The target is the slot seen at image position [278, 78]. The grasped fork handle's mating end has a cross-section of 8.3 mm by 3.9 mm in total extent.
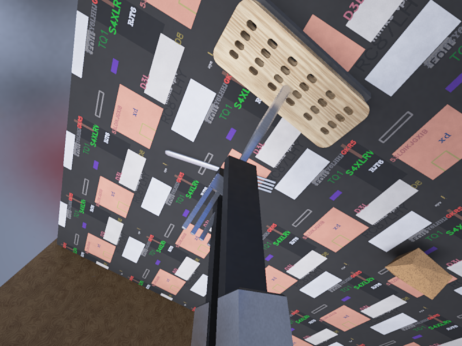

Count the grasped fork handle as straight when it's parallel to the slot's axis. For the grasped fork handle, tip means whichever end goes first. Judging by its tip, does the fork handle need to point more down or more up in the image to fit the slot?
down
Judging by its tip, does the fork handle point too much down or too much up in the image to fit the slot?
up
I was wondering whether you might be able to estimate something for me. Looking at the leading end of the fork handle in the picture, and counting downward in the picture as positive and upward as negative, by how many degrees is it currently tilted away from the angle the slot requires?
-14°
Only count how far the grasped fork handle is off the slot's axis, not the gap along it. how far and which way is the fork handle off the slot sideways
9 mm right
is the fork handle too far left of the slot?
no
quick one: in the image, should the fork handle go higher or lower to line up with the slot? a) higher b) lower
a
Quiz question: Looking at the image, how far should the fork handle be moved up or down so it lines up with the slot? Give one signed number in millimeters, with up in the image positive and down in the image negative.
+6 mm
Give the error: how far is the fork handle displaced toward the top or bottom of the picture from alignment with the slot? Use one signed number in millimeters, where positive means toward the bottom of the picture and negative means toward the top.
+6 mm
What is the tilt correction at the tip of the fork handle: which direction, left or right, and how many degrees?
Left, 11°
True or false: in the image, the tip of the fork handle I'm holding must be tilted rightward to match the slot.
False
